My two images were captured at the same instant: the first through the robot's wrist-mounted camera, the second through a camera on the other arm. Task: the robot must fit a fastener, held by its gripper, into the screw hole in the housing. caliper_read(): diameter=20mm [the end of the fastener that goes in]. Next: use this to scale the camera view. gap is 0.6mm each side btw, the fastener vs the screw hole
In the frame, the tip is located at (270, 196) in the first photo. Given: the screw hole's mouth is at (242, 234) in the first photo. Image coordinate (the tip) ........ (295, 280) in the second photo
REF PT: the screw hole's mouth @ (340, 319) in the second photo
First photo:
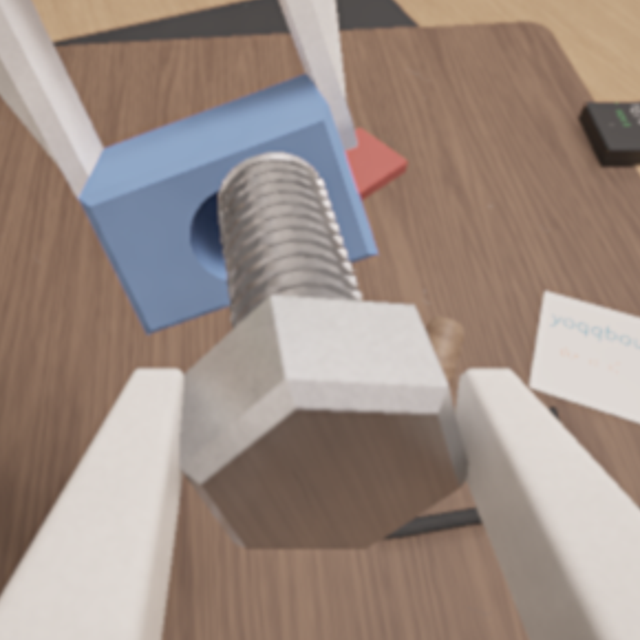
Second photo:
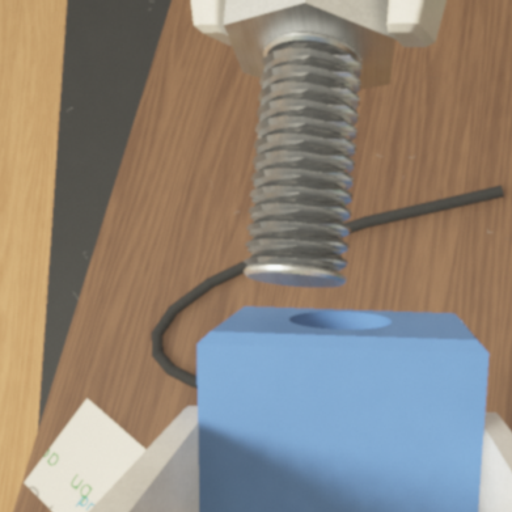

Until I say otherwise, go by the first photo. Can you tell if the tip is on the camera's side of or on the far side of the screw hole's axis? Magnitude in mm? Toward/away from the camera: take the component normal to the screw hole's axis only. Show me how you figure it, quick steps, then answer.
The first photo: tip at (270, 196), screw hole at (242, 234)
The second photo: tip at (295, 280), screw hole at (340, 319)
Let g be the gap along the axis, d the offset away from the first photo's camera, and s the offset to the right in the first photo
s ≈ 6.4 mm
In the first photo it looks -6.3 mm out along the axis: 0.4 g + 0.92 d - 0.05 s = -6.3
In the second photo it looks 7.2 mm out along the axis: 0.98 g + 0.17 d + 0.04 s = 7.2
Solving: g = 8.9 mm, d = -10.4 mm
Answer: 10.4 mm to the camera's side
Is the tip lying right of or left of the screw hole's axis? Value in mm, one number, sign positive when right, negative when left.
6.4
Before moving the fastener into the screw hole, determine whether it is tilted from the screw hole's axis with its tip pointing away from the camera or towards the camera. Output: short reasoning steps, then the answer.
Tip at (270, 196)
50 mm back along its center line: (320, 421)
If it were straight, that would be at (303, 344)
The difference has a component of 87.0 px away from the camera
At about 6.87 px/mm, that's 87.0 / 6.87 = 12.7 mm
Its rear end leans asin(12.7 / 50) = 15° that way, so its tip points towards the camera
Answer: Towards
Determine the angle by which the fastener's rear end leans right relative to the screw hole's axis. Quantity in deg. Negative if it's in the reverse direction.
1
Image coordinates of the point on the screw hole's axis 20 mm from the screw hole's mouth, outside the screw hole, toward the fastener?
(247, 280)
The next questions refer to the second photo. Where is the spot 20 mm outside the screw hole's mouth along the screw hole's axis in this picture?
(343, 222)
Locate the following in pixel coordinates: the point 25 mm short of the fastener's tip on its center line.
(305, 153)
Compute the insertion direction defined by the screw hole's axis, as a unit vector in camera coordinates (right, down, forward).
[-0.04, 0.99, 0.16]
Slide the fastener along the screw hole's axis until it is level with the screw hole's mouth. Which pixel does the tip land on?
(294, 326)
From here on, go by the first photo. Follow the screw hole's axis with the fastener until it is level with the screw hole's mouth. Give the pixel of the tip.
(266, 181)
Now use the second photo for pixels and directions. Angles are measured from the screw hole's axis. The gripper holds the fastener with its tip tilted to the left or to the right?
The tip is tilted to the left.
